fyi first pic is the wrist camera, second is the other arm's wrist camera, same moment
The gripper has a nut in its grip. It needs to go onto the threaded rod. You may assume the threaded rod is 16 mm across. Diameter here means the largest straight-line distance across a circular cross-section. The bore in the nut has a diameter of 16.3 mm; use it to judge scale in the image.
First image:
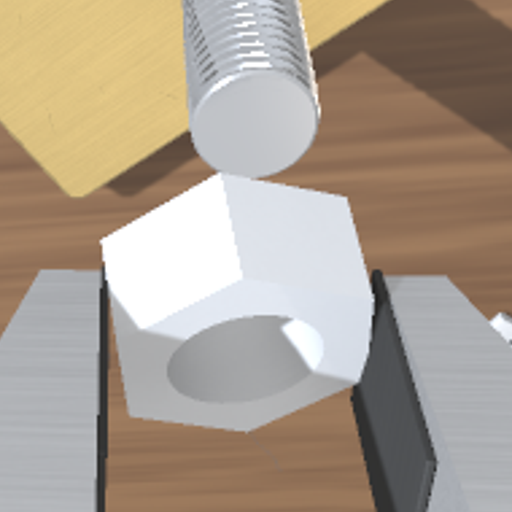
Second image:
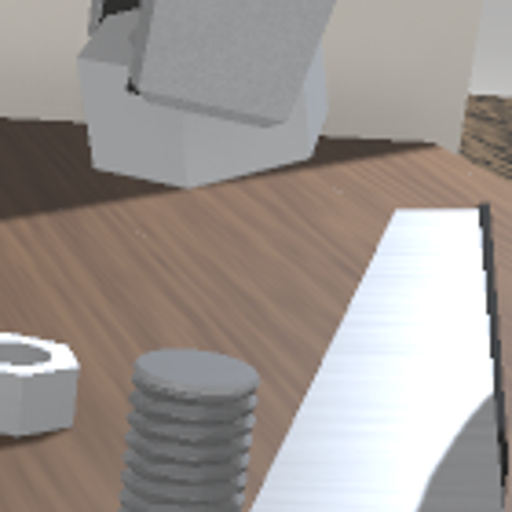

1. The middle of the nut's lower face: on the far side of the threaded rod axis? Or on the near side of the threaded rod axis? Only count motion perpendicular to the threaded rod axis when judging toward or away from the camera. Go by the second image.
far side
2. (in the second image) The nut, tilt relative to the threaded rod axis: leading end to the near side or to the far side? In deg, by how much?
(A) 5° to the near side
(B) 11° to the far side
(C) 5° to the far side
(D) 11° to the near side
B
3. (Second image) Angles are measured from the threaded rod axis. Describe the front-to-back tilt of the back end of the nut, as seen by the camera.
Leaning toward the camera
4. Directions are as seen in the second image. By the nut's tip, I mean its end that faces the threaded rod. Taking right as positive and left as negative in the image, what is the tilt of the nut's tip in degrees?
13°
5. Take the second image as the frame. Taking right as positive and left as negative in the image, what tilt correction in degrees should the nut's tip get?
-13°
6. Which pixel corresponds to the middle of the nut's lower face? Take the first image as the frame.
(224, 259)
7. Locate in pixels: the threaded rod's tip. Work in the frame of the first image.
(254, 127)
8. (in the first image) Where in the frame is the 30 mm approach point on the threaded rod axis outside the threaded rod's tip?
(273, 277)
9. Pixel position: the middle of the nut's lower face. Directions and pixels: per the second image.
(212, 140)
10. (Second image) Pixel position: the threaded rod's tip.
(197, 367)
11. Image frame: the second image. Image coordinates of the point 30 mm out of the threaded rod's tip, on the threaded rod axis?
(226, 120)
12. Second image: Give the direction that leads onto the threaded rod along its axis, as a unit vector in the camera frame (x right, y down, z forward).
[-0.10, 0.93, 0.34]
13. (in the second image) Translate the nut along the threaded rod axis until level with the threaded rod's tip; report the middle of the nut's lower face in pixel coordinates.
(187, 354)
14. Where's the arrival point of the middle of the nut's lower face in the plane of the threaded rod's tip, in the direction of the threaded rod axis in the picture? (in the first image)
(212, 129)
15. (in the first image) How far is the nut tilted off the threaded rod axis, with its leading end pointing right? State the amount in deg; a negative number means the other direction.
-5
